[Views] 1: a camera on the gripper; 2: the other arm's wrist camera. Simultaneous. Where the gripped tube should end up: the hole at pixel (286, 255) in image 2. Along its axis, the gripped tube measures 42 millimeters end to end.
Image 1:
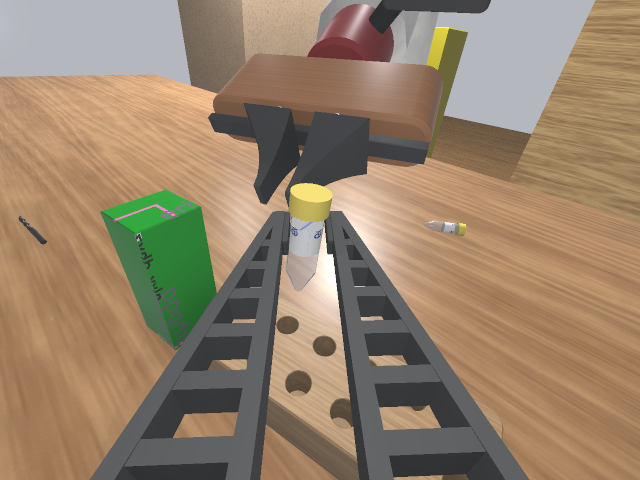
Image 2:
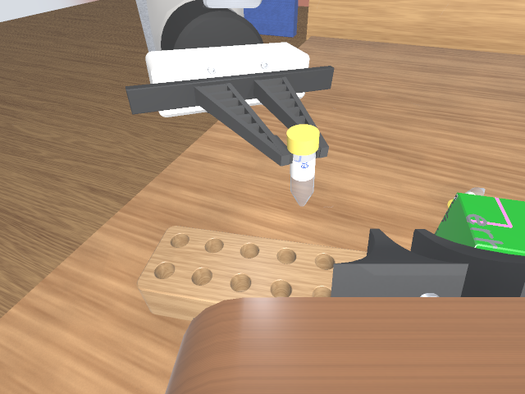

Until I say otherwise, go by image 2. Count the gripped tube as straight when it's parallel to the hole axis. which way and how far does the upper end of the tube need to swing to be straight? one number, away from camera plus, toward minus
+2.3°
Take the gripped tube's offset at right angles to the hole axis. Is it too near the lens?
Yes
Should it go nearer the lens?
No
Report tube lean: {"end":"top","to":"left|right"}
{"end":"top","to":"left"}
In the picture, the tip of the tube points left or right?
right
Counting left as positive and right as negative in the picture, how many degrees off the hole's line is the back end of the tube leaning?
3.4°
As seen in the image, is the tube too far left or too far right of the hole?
Too far right
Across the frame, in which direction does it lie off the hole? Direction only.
right
